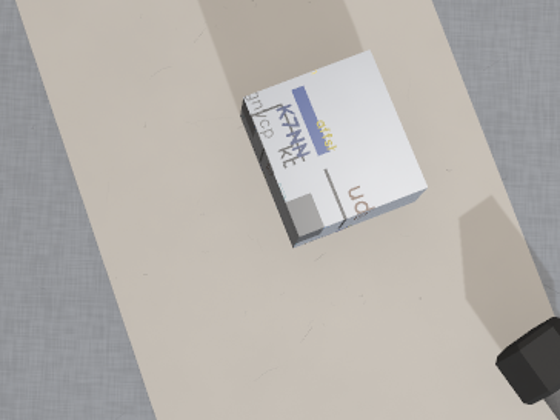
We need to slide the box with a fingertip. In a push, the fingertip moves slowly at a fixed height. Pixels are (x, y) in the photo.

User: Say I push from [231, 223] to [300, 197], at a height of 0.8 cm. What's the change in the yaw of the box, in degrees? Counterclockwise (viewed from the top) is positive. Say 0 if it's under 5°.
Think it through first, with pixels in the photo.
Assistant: In the photo, it goes mostly right.
The center of mass is at [330, 150]. Projected to the push's height, it's at [328, 156].
The push's line passes below the center of mass.
Pushing right, below the center of mass, turns it counterclockwise.
Answer: 10
